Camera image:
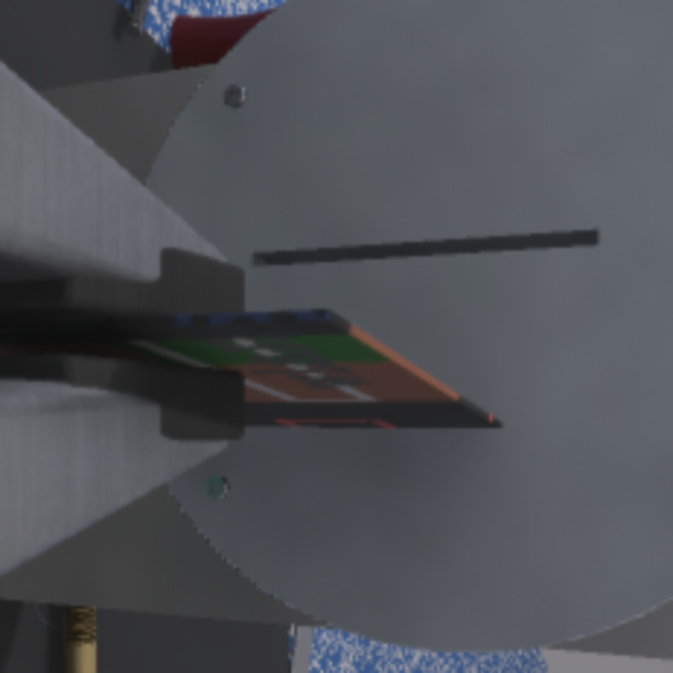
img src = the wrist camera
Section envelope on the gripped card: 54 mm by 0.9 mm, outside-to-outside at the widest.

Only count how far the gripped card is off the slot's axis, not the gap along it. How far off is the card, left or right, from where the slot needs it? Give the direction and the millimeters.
14 mm left

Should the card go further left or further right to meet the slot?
right

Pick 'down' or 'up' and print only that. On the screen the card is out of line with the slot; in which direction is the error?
down

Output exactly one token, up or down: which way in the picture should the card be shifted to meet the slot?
up
